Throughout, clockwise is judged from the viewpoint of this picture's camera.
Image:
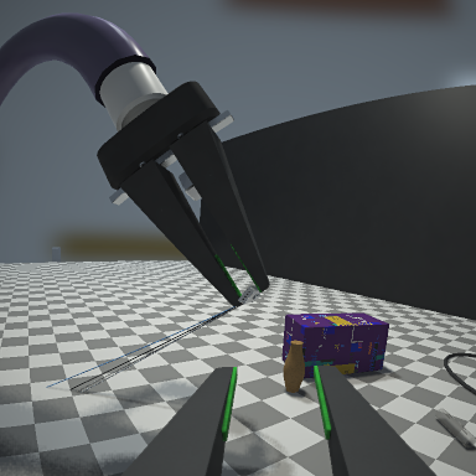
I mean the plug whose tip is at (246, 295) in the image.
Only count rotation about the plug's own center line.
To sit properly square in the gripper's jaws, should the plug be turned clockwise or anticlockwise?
Clockwise
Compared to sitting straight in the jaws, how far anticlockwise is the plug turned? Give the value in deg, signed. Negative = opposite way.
18
